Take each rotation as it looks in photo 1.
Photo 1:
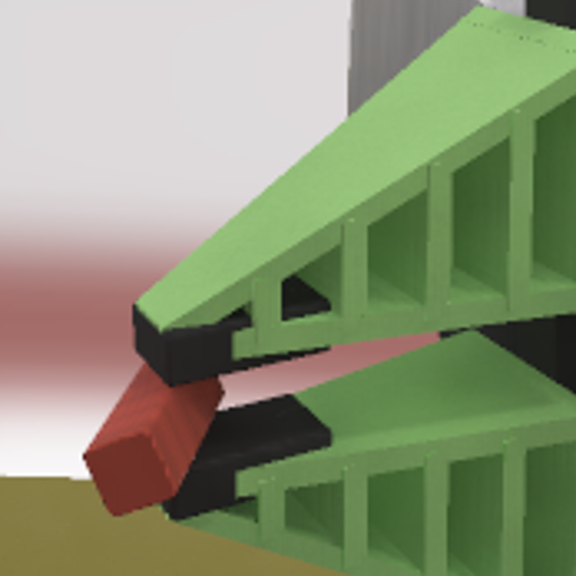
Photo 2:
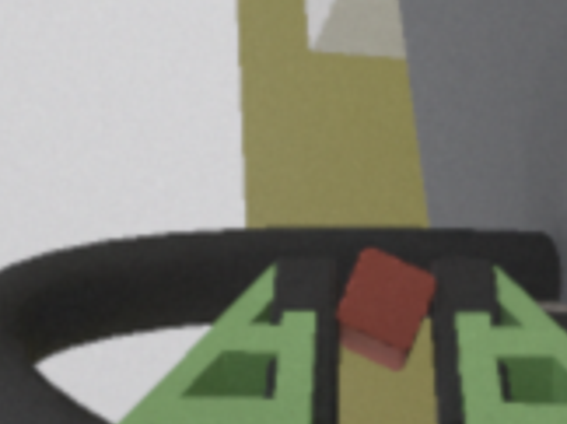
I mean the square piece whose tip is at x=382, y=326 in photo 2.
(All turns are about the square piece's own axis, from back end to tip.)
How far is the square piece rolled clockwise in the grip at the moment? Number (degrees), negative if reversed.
-23

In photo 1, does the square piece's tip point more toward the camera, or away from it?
Toward

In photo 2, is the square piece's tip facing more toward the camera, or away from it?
Away
